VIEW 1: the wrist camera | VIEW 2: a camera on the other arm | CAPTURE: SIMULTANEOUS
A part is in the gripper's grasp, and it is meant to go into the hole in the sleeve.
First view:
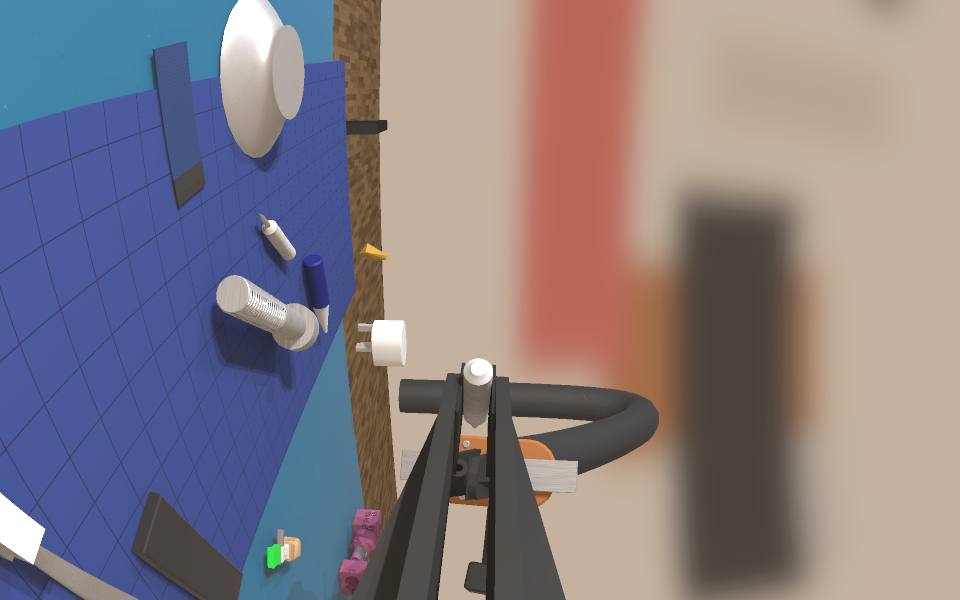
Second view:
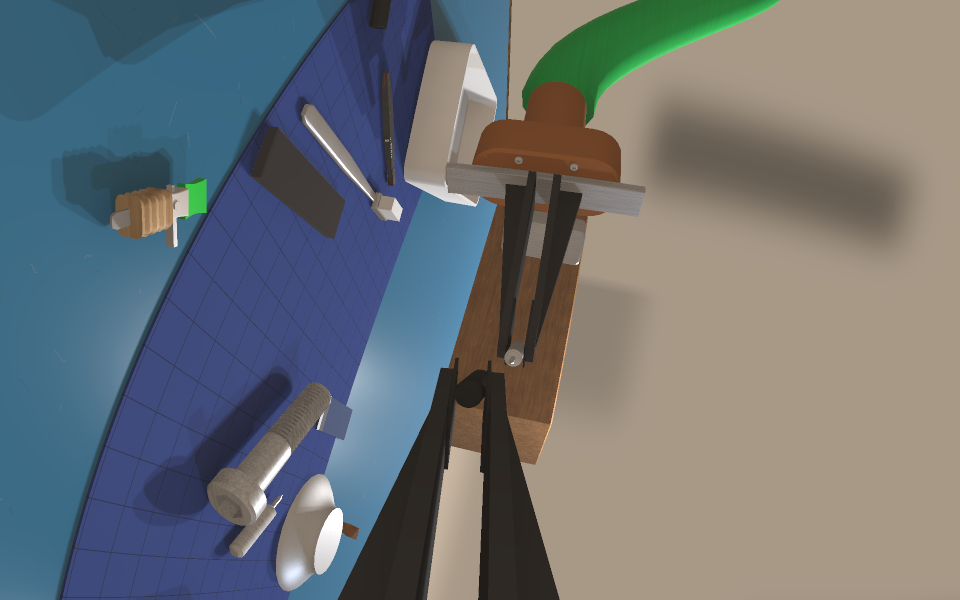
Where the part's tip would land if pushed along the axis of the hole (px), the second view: (495, 382)
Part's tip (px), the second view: (510, 363)
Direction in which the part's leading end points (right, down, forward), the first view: [-0.03, 0.55, 0.84]
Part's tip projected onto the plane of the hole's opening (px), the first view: (469, 470)
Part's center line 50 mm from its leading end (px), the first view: (478, 369)
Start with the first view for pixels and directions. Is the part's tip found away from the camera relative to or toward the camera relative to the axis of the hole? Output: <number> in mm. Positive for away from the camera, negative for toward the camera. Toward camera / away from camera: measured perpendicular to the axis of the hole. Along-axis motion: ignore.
-0.8
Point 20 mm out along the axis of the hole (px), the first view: (459, 453)
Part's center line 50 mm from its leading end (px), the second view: (518, 347)
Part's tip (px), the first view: (474, 428)
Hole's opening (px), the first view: (458, 467)
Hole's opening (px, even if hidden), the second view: (480, 381)
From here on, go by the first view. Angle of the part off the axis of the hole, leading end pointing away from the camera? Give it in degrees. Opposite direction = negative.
2.5
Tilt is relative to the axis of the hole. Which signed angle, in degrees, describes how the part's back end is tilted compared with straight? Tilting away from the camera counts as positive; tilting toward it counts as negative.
-2.5°
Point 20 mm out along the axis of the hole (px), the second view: (488, 373)
